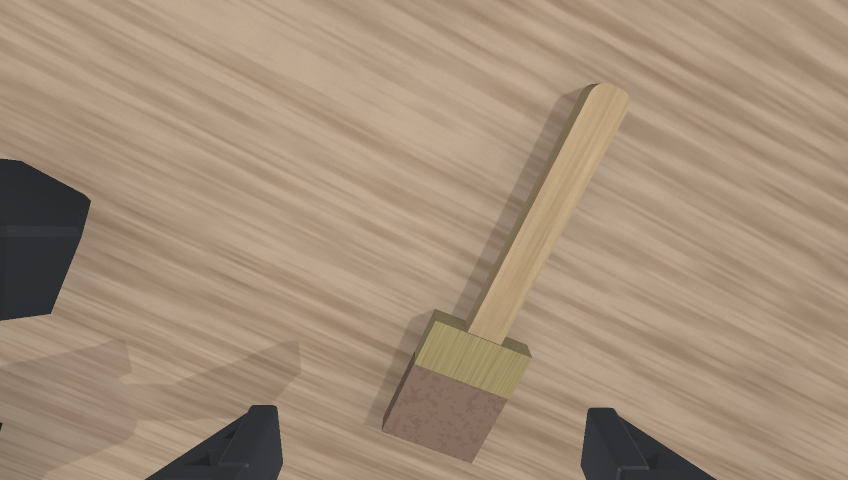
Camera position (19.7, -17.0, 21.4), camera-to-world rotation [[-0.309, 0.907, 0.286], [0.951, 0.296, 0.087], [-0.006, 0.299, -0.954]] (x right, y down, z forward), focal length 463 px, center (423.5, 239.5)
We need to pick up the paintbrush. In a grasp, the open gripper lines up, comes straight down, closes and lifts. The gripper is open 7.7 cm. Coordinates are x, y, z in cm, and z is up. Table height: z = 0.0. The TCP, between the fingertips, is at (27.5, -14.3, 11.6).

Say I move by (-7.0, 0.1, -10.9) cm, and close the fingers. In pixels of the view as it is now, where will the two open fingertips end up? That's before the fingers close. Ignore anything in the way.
(393, 135) and (570, 135)

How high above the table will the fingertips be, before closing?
0.8 cm

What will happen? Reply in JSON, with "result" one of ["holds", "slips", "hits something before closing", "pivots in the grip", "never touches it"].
{"result": "hits something before closing"}
